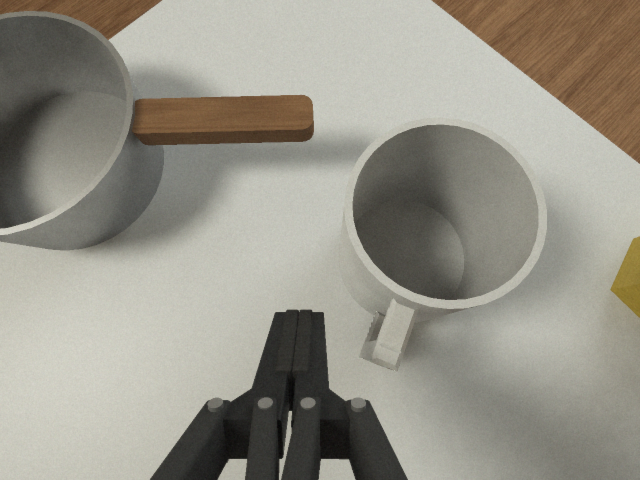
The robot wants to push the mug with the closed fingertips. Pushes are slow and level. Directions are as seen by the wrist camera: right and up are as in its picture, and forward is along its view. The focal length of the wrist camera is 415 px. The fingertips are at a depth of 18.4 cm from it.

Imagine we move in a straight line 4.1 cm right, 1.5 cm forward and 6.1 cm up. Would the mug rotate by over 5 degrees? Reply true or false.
true
